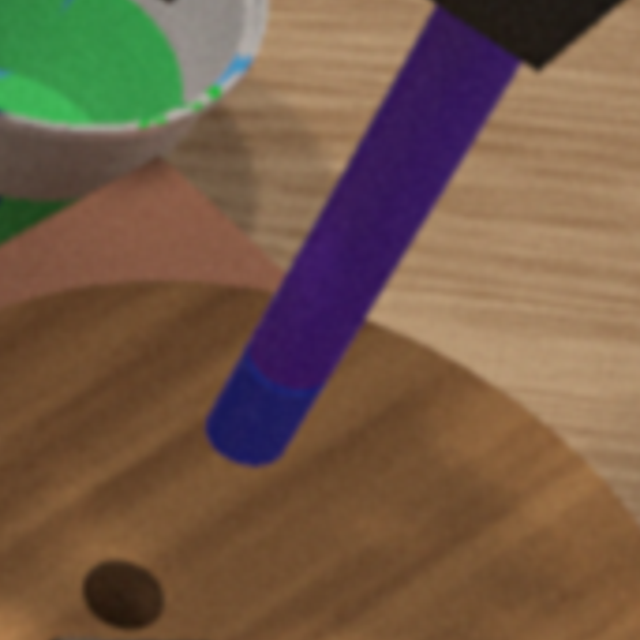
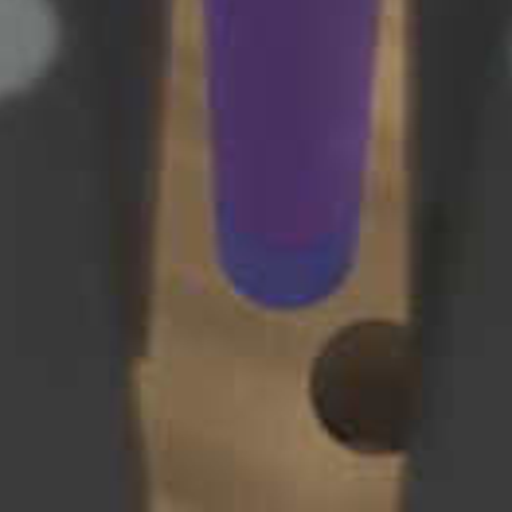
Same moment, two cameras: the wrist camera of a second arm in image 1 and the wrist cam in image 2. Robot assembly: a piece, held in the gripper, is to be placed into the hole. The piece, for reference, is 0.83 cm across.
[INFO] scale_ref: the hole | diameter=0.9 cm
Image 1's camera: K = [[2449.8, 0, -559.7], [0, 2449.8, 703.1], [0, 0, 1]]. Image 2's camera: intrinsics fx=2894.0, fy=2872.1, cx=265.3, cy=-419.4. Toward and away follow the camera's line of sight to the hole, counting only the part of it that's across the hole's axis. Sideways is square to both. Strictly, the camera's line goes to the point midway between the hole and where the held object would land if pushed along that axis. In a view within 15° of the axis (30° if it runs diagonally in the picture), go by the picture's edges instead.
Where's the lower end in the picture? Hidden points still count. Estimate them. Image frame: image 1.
(242, 438)

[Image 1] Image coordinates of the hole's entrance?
(123, 594)

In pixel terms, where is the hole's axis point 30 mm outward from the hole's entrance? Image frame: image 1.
(215, 431)

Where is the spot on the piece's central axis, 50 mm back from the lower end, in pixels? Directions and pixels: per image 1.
(451, 81)

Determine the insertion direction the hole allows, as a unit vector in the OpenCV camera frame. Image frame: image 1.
[-0.06, 0.49, 0.87]

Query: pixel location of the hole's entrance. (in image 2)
(377, 386)

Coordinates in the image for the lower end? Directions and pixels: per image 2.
(286, 244)

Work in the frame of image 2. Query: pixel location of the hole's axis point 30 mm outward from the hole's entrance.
(398, 259)

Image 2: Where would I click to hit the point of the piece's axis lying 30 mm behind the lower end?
(290, 73)

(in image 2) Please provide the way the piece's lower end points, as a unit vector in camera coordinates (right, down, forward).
[0.00, 0.48, 0.87]

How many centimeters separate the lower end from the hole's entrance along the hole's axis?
2.36 cm

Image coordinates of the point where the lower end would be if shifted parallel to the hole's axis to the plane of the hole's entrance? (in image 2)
(282, 345)

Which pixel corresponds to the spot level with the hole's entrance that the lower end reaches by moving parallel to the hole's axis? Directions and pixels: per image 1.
(168, 565)

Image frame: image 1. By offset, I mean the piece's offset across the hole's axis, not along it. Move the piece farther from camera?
No

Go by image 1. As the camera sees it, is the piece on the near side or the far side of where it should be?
the far side

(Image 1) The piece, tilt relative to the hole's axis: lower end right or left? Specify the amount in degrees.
0.0°

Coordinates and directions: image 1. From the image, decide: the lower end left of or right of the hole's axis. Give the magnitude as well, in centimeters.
Right, 0.26 cm

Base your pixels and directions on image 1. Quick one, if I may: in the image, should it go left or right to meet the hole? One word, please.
left
